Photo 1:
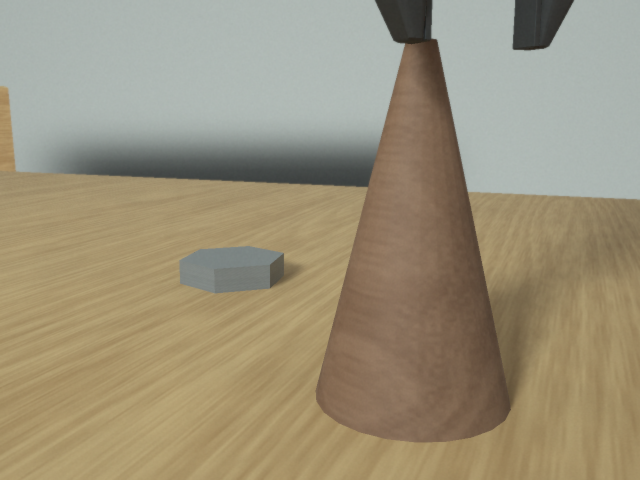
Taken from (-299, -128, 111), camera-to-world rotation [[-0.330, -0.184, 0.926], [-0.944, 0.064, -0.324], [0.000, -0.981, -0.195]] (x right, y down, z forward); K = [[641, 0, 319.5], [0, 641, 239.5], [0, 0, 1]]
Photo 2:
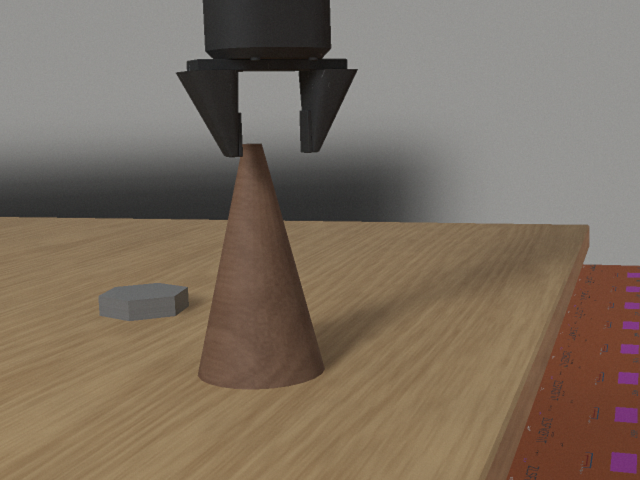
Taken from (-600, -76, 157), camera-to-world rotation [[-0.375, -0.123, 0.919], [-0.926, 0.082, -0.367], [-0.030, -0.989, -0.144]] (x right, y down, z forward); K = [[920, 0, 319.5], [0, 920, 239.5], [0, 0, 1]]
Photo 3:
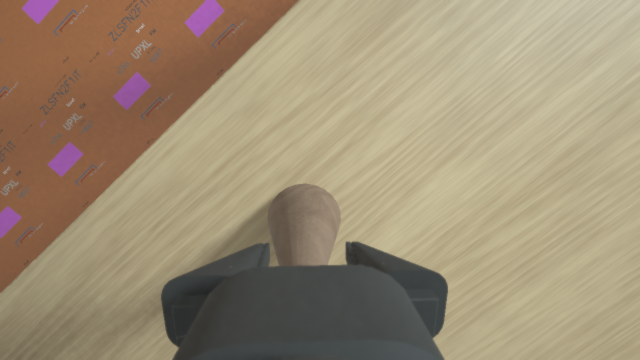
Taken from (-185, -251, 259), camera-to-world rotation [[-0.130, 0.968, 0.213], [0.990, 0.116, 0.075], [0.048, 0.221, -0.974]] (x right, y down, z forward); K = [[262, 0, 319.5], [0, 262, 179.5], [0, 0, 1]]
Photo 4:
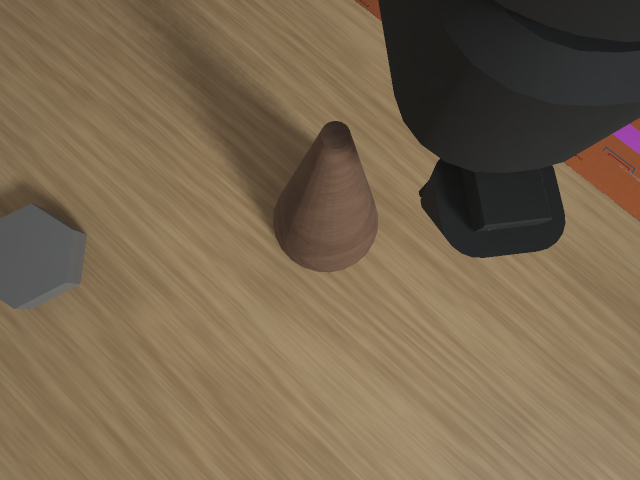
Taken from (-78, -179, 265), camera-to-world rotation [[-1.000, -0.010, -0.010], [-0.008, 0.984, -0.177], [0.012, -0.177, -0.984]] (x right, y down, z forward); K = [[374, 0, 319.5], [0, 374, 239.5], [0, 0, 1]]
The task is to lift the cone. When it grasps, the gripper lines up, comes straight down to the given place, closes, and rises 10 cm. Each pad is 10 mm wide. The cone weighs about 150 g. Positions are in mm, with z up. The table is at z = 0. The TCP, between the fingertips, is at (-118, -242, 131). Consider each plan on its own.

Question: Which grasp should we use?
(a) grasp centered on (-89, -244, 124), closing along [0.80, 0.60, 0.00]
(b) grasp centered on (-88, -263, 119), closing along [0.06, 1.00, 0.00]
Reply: (a)
